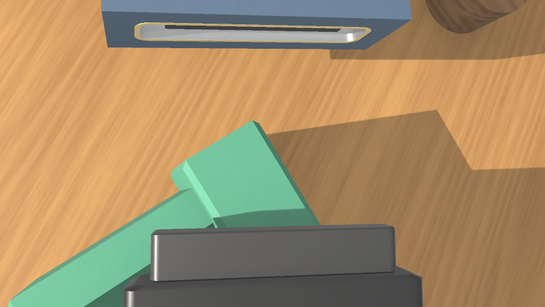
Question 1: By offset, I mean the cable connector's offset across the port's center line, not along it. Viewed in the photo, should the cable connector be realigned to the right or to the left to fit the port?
Left
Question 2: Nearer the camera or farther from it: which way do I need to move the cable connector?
Farther from it.
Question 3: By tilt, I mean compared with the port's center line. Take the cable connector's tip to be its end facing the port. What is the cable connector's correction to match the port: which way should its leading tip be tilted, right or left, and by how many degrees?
Left, 3 degrees
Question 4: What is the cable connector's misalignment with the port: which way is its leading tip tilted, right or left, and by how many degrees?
Right, 3 degrees
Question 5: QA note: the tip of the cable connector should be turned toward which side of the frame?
Left
